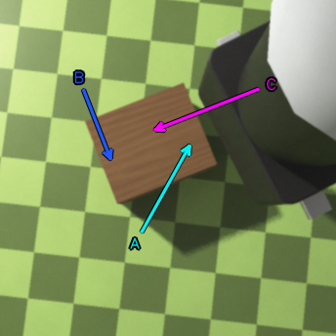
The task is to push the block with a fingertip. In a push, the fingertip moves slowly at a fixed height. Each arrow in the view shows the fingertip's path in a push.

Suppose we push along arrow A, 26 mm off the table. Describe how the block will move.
It slides, and turns counterclockwise by about 25° (seen from above).
